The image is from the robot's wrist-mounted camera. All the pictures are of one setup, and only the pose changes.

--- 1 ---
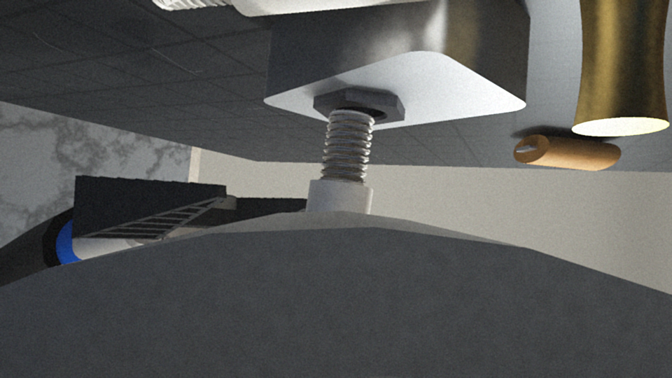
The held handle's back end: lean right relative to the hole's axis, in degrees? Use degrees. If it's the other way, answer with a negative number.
-4
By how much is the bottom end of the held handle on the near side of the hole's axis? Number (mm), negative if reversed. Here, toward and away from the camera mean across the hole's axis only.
4
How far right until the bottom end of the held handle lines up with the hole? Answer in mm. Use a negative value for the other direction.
3
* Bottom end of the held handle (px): (351, 116)
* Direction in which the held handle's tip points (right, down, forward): [0.15, -0.98, 0.09]
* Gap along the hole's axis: 2 mm

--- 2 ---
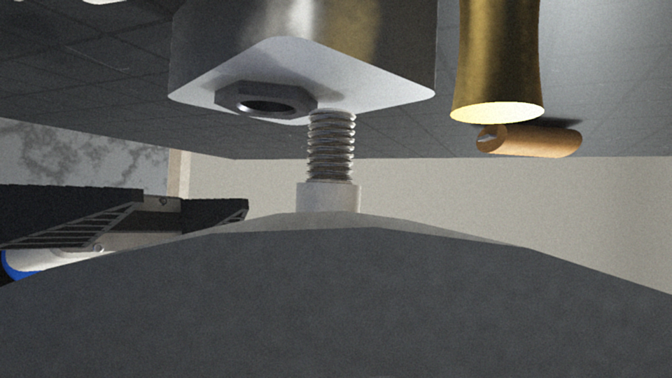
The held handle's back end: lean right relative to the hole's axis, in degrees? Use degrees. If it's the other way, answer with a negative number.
0
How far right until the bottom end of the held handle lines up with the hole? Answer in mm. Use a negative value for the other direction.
-21
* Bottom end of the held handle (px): (332, 113)
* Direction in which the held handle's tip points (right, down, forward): [0.05, -1.00, 0.05]
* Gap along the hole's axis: 0 mm

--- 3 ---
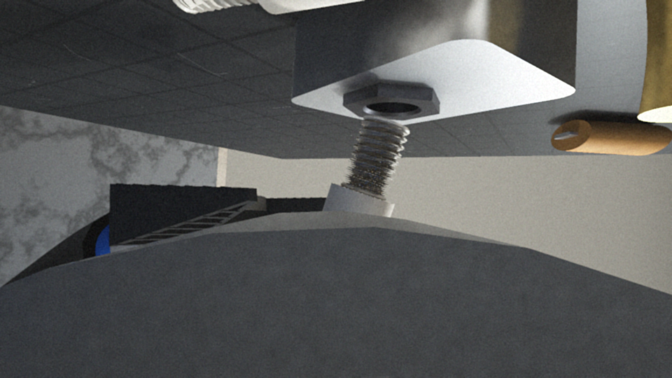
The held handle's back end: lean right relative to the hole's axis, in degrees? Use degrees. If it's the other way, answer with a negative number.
-16
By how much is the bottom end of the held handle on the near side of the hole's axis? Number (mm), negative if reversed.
6
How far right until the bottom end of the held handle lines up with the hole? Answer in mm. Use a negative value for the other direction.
1
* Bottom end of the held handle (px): (386, 123)
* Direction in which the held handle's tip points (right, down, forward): [0.32, -0.95, -0.02]
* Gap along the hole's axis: 6 mm

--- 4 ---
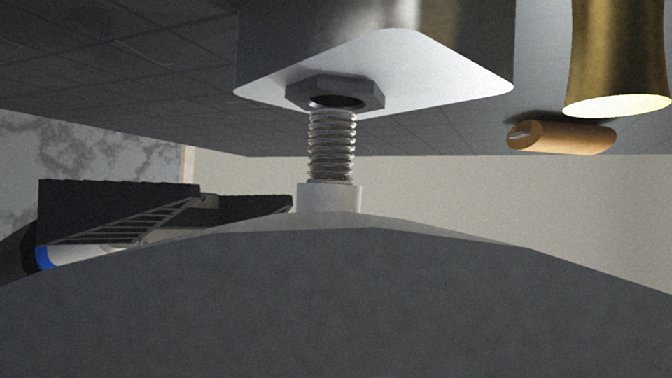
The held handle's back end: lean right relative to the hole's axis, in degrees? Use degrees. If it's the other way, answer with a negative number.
0
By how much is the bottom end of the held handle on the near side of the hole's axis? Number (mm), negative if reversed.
-2
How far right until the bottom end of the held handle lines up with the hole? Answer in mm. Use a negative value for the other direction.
1
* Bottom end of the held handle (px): (333, 113)
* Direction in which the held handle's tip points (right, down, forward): [0.05, -1.00, 0.04]
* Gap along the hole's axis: 3 mm

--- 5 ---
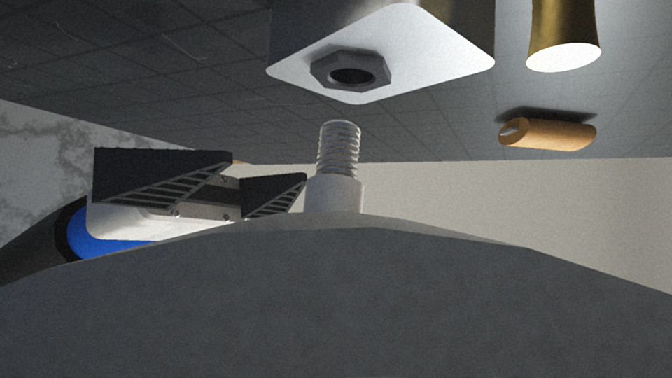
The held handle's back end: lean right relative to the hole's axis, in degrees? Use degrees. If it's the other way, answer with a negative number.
-2
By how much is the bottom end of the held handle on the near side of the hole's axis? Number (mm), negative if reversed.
1
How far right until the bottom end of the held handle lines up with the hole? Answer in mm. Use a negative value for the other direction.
3
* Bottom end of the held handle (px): (340, 129)
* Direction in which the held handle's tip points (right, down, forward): [0.09, -0.92, 0.37]
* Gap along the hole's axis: 21 mm

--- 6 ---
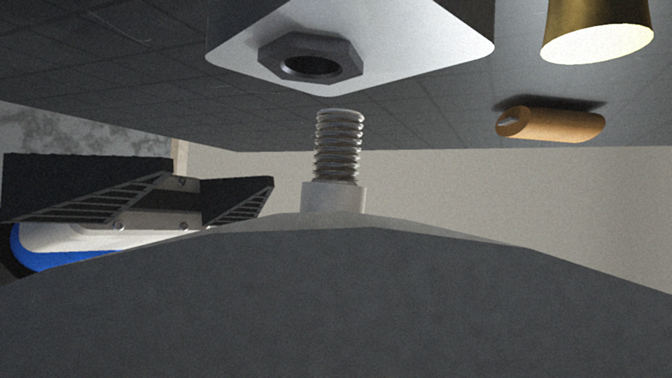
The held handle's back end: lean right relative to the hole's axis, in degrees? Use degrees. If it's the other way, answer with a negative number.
-2
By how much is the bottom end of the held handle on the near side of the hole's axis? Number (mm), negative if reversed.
-7
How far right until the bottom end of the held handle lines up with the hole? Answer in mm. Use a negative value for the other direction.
-10
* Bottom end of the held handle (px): (340, 114)
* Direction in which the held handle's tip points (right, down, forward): [0.09, -0.99, 0.05]
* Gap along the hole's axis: 12 mm

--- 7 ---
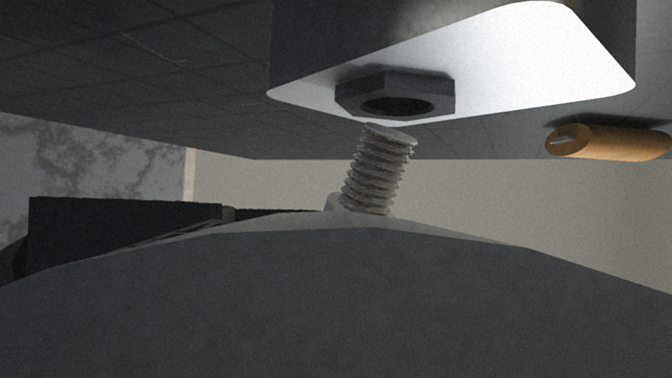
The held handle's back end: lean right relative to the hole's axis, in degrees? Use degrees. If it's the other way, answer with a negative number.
-18
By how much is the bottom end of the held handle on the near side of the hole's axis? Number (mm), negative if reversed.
-5
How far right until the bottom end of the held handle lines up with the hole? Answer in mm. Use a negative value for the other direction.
1
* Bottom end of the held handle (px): (391, 130)
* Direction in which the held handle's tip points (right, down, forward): [0.32, -0.90, -0.29]
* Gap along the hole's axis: 5 mm

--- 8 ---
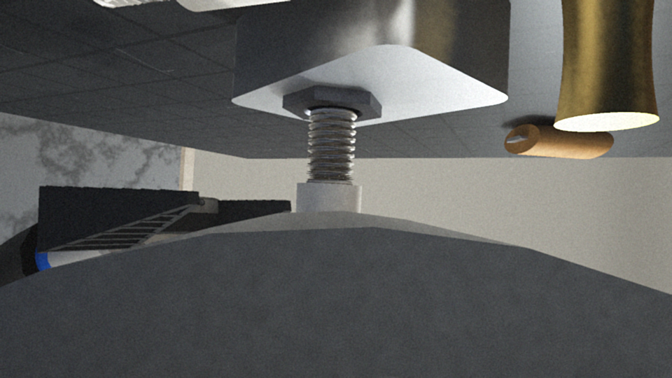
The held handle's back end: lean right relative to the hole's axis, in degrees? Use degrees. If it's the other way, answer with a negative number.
0
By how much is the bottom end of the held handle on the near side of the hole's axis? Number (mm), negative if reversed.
0
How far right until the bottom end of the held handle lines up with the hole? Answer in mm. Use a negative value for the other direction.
0
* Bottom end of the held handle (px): (333, 113)
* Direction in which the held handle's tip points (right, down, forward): [0.05, -1.00, 0.04]
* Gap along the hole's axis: 0 mm
